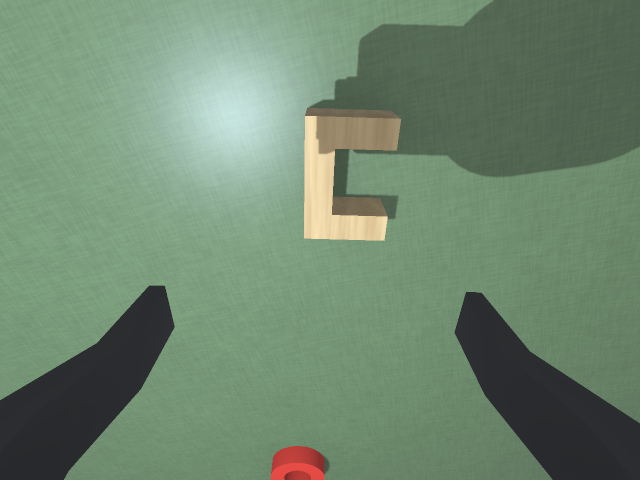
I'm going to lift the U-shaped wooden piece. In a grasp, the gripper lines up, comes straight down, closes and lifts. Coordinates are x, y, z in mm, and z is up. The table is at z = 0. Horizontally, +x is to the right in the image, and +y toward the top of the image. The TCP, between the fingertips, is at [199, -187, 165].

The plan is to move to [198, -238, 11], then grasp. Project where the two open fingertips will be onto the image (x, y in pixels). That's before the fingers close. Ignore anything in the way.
[264, 226] and [371, 229]

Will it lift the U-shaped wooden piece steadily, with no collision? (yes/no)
no

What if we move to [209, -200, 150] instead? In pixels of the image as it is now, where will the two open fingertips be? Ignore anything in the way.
[226, 308] and [466, 312]

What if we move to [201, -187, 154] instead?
[191, 284] and [455, 290]

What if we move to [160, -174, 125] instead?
[98, 206] and [320, 211]
